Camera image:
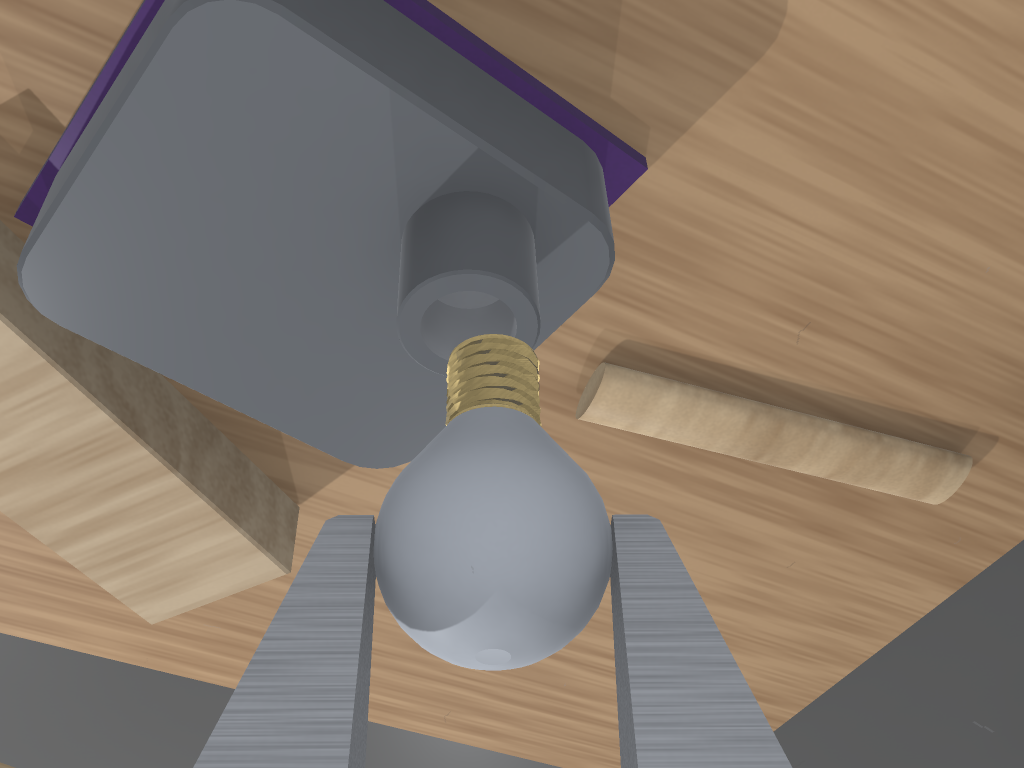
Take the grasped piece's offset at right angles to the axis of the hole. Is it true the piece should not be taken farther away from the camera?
No
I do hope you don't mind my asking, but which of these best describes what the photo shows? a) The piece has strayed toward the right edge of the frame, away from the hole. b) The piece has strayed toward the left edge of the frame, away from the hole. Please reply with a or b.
a
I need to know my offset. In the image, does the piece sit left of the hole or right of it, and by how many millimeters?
Right of it, 3 mm
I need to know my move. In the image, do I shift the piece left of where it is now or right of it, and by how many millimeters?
Left of it, 3 mm
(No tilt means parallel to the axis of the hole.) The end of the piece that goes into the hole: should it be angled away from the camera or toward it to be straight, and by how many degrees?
Away from the camera, 7°
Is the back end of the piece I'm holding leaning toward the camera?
No.
